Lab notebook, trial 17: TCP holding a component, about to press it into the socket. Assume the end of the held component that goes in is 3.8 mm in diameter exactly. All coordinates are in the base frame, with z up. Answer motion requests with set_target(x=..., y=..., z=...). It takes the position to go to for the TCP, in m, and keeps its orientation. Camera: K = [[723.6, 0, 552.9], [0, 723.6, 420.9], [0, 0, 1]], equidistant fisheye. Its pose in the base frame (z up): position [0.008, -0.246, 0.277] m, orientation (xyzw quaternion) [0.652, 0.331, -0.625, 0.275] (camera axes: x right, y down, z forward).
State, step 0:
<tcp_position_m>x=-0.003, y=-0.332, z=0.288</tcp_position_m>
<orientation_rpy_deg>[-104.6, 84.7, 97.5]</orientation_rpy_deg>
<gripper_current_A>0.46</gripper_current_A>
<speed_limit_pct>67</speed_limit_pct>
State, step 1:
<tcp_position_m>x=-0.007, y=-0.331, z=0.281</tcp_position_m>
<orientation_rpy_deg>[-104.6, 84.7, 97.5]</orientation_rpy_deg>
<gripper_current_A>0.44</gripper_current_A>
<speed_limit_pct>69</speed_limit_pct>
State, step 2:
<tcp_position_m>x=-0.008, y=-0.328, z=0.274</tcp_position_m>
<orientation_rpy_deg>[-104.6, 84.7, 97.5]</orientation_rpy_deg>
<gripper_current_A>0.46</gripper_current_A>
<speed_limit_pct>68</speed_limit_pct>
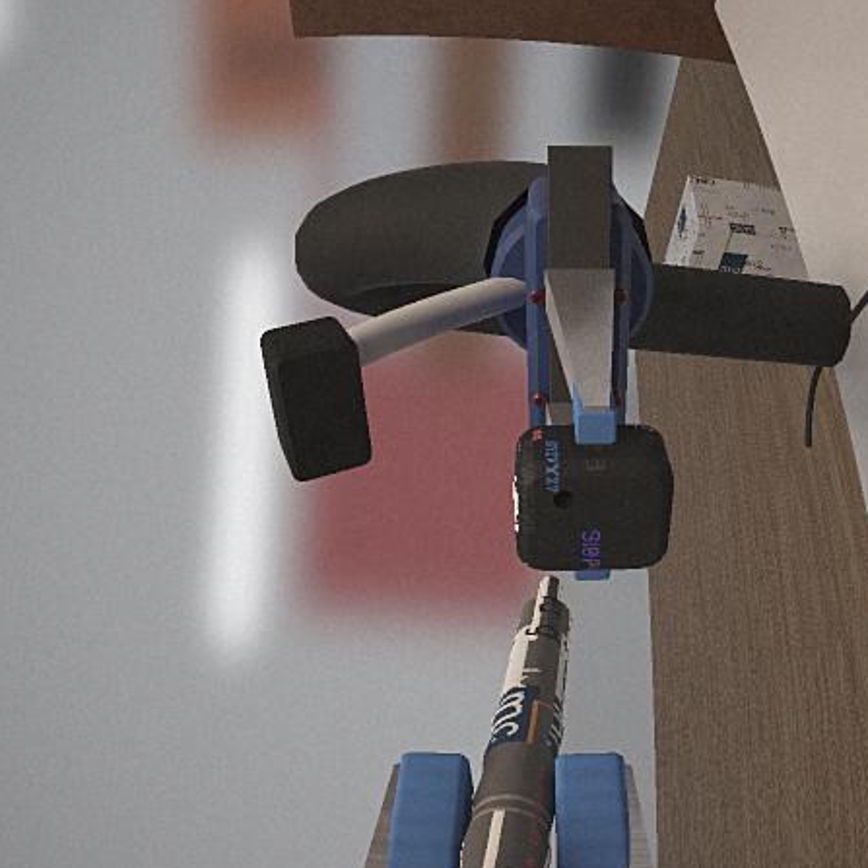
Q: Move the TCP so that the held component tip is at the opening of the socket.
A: set_target(x=-0.028, y=-0.331, z=0.271)
